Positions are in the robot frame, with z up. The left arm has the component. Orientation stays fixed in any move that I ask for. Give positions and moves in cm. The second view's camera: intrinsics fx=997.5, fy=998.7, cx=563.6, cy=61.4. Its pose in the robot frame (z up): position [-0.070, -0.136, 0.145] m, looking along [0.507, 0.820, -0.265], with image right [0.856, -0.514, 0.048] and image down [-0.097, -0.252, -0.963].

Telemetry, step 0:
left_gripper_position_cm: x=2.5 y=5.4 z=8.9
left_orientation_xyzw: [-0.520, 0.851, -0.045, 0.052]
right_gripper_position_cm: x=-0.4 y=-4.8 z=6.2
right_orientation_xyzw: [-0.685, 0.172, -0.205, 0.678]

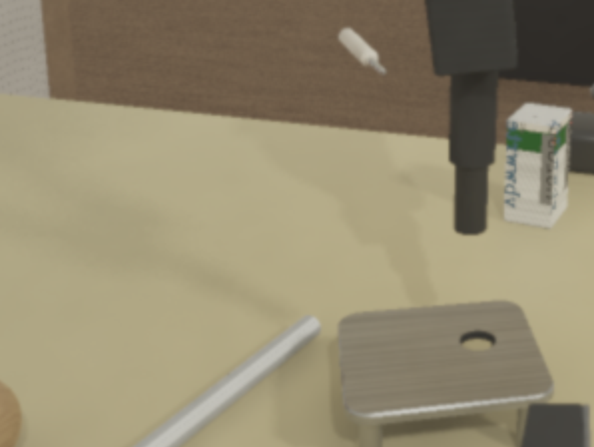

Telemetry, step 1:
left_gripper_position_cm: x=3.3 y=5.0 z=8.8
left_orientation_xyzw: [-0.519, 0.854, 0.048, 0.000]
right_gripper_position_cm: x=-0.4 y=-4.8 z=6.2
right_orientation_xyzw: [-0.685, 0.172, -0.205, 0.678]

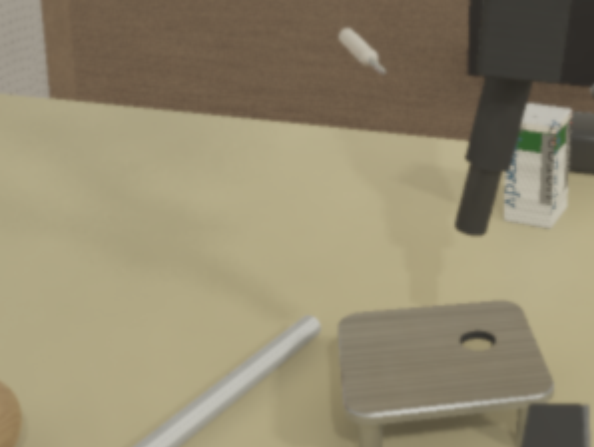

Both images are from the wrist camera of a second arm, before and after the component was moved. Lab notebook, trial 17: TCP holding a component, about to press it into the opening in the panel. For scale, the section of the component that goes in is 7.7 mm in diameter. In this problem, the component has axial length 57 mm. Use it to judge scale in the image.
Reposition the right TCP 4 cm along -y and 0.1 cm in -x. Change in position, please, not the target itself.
x=-0.1 y=-4.0 z=0.0
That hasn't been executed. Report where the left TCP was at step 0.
x=2.5 y=5.4 z=8.9
